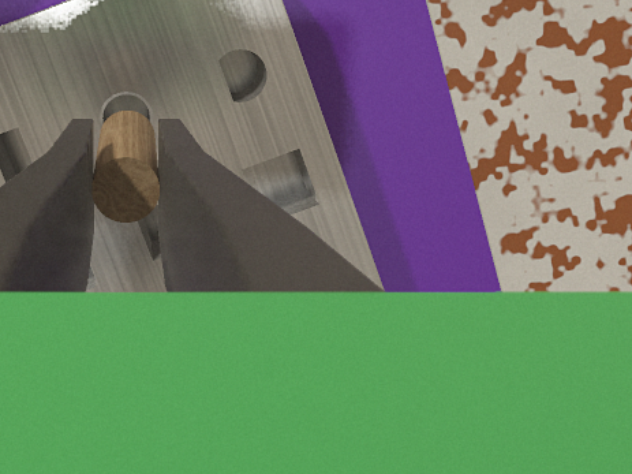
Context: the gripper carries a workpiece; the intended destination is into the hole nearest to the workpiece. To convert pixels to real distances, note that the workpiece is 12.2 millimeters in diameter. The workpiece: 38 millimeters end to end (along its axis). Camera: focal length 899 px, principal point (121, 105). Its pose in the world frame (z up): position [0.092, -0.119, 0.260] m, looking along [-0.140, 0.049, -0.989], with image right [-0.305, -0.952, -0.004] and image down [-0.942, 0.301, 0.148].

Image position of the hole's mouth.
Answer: (126, 118)

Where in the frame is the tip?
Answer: (127, 137)

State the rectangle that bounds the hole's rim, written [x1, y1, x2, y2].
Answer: [102, 95, 150, 141]

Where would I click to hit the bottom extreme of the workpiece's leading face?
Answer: (127, 164)

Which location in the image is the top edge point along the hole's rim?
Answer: (126, 95)

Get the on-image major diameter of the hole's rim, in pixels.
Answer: 47

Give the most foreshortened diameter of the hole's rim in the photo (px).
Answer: 47

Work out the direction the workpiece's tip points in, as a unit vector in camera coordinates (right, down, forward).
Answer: [0.01, -0.21, 0.98]

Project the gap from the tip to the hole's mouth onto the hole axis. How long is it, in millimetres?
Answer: Hard to tell when looking along the axis: probably 31 to 56 mm. A look from the side would settle it.

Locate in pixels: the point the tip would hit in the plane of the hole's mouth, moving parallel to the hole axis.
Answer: (127, 107)

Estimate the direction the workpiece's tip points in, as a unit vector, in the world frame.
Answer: [0.06, -0.03, -1.00]

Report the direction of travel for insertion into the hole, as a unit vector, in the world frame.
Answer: [0.00, 0.00, -1.00]

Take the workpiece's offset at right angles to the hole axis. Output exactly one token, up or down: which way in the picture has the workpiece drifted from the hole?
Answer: up

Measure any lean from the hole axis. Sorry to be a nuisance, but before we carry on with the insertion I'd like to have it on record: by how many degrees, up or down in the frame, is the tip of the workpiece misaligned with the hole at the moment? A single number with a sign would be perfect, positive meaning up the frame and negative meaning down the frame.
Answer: +4°

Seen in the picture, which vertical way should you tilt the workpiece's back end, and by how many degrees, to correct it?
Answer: Up, 4°

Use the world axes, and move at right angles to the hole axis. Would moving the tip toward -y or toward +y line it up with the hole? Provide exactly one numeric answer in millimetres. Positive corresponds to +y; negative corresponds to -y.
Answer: 1
